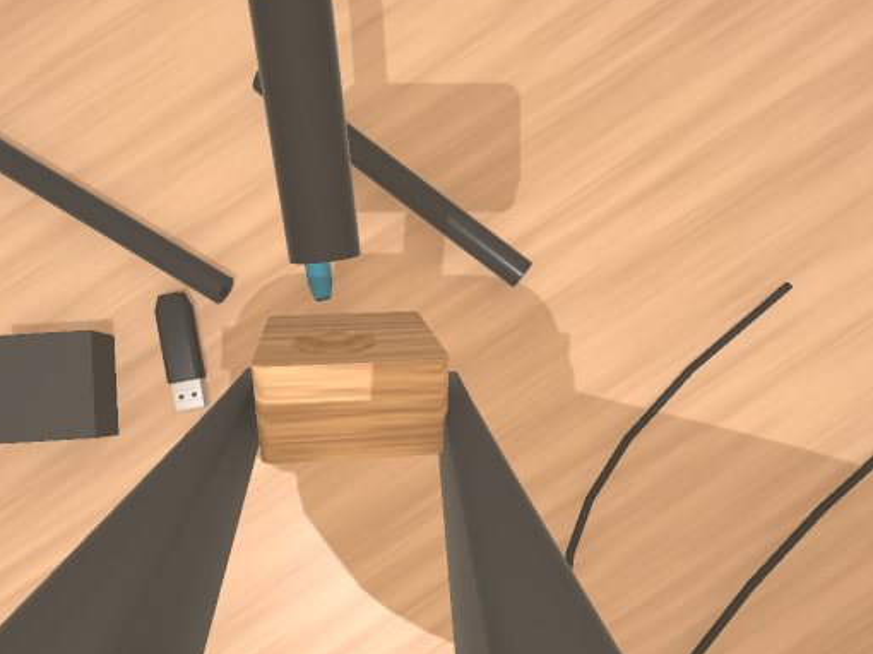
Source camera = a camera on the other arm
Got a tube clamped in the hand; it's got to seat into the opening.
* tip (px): (325, 258)
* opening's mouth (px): (334, 341)
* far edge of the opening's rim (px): (333, 330)
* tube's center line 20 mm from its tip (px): (308, 133)
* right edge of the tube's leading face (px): (360, 253)
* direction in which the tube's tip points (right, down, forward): [0.10, 0.93, 0.35]
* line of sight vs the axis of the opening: 74°
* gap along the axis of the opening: 16.5 mm
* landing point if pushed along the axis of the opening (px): (329, 348)
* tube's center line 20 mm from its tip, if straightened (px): (319, 132)
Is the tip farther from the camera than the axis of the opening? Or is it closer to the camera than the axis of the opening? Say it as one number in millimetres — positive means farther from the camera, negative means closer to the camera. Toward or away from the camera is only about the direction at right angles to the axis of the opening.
-4.0
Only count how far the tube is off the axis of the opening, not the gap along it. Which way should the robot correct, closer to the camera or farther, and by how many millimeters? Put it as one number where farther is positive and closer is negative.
+4.0 mm
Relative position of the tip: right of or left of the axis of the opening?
left
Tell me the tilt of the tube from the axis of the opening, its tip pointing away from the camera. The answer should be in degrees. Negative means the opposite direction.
-1
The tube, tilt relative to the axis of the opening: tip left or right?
right
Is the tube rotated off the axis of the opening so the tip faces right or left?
right
